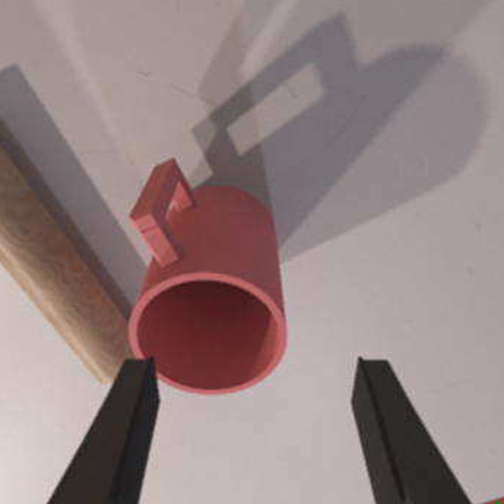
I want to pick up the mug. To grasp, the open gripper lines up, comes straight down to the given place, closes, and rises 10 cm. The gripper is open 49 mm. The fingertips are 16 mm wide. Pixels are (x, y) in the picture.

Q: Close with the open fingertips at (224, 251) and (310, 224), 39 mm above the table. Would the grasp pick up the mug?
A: Yes
